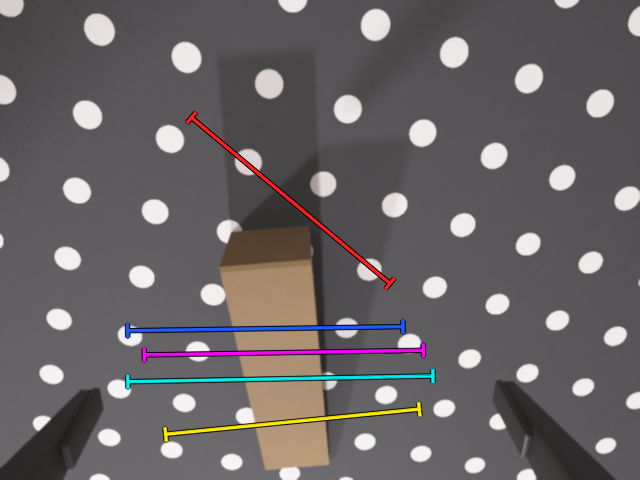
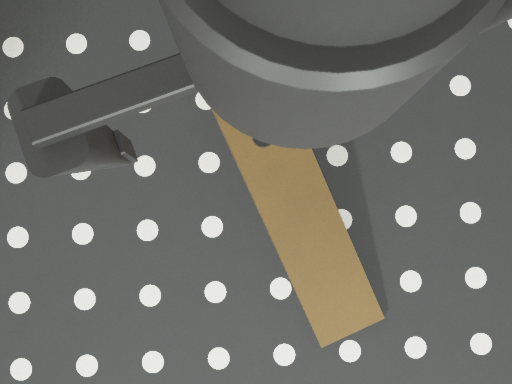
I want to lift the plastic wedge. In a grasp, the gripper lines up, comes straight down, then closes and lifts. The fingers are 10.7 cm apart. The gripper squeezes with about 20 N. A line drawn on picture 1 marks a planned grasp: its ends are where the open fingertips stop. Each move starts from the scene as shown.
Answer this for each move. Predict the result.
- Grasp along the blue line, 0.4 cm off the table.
It's held firmly, and lifts cleanly.
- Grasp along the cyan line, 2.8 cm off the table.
The fingers miss it, and close on air.
